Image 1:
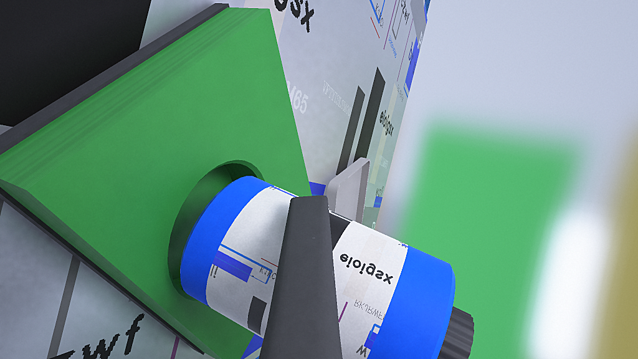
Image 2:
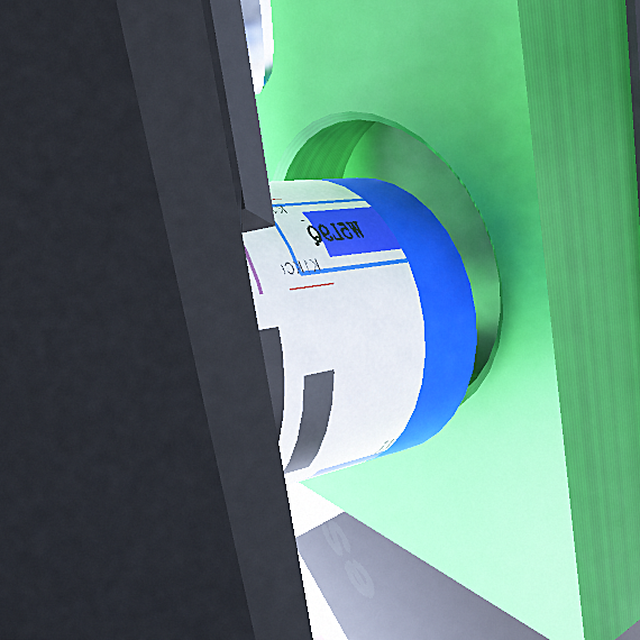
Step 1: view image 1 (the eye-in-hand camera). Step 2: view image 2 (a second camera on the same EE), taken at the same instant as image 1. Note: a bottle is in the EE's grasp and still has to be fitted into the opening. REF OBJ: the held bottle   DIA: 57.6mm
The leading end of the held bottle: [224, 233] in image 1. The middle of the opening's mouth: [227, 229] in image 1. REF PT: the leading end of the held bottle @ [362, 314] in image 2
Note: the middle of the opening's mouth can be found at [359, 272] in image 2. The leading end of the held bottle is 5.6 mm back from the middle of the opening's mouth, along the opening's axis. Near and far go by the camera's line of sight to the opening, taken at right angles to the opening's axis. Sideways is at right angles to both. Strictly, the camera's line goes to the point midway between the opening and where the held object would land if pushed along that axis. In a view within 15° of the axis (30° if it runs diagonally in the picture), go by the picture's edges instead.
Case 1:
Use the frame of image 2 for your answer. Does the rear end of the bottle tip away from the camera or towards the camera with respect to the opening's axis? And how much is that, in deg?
towards, 5°

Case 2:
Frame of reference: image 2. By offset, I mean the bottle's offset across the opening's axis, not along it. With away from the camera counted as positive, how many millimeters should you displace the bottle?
2.5 mm

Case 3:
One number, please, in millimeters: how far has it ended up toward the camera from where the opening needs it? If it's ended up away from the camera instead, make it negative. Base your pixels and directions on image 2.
+2.5 mm

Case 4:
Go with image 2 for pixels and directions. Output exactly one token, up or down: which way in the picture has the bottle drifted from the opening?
down

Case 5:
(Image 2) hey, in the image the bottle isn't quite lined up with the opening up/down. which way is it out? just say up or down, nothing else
down

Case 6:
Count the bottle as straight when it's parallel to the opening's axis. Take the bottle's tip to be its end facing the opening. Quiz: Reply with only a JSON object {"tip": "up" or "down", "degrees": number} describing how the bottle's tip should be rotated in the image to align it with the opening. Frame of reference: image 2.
{"tip": "up", "degrees": 10}

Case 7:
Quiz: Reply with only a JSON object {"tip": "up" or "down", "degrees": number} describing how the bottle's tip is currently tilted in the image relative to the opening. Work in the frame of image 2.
{"tip": "down", "degrees": 10}
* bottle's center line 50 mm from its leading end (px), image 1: [323, 283]
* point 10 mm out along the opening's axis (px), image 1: [243, 235]
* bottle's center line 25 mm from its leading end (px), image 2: [265, 331]
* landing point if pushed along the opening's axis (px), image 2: [382, 306]
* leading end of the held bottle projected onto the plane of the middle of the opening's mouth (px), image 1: [214, 229]

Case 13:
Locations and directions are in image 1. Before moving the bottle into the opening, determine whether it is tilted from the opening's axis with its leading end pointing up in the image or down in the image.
up
